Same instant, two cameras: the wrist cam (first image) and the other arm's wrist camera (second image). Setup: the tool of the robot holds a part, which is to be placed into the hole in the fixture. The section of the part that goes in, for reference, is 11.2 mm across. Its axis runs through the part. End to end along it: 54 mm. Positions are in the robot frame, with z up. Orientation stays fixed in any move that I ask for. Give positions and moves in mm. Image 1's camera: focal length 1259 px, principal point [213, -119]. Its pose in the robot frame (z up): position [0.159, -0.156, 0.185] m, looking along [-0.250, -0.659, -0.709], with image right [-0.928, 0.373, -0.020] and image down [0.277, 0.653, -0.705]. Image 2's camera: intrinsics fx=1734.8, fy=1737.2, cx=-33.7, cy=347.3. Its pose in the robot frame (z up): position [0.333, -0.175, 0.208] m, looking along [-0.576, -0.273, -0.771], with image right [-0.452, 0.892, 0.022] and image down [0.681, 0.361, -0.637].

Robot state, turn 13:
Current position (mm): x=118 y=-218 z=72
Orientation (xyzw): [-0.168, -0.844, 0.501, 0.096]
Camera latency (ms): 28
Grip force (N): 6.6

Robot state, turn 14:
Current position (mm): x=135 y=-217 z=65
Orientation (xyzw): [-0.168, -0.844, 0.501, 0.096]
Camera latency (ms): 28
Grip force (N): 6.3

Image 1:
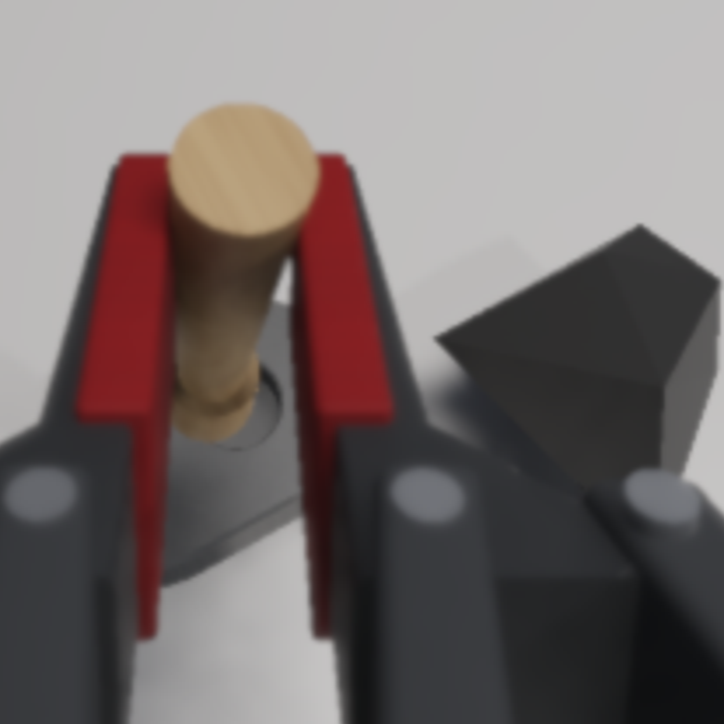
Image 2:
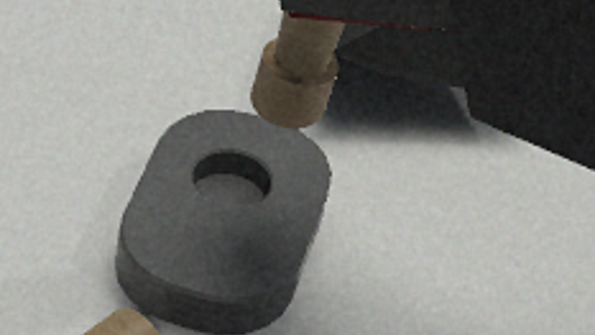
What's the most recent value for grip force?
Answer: 6.3 N
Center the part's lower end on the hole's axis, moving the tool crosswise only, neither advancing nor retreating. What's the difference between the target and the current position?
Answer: x=-7 y=-8 z=0
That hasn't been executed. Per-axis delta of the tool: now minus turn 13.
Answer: x=17 y=1 z=-7
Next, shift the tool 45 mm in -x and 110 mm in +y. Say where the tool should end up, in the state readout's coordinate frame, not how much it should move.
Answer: x=90 y=-107 z=65
